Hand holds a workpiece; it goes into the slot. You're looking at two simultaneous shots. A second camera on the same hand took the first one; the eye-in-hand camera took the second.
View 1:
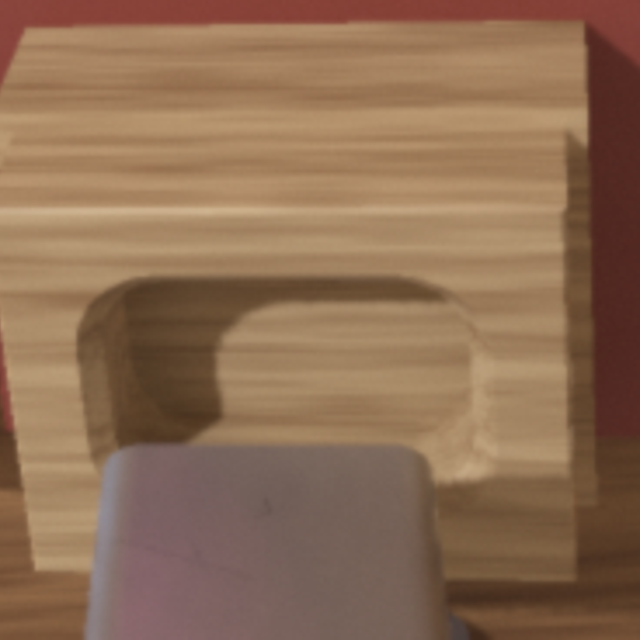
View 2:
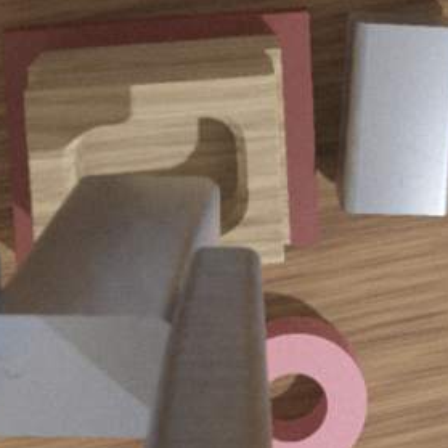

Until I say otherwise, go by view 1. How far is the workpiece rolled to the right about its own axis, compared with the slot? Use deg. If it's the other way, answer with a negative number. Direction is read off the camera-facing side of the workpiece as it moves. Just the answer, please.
4.1

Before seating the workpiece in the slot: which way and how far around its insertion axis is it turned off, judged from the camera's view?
clockwise 4.1°

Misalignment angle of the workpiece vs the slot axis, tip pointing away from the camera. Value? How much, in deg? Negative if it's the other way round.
3.3

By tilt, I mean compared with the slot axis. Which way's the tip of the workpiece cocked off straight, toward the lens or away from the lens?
Away

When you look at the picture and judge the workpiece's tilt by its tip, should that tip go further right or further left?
The tip should go further right.

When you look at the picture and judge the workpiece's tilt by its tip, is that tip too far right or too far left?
The tip is too far left.
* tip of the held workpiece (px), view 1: (267, 529)
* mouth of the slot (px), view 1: (286, 401)
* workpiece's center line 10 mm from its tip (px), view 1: (267, 613)
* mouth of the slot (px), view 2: (156, 179)
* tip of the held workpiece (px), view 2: (146, 220)
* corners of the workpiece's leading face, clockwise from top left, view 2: (73, 174), (220, 177), (219, 265), (73, 262)
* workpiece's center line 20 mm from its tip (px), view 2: (120, 277)
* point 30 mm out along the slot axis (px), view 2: (141, 245)
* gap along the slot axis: 18 mm
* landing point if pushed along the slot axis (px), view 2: (155, 184)
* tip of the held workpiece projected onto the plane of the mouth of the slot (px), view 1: (289, 393)

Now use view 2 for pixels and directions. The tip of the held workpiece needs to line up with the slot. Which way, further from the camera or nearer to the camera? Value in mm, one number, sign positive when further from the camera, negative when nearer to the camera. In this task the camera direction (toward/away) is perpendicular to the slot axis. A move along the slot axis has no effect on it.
-1
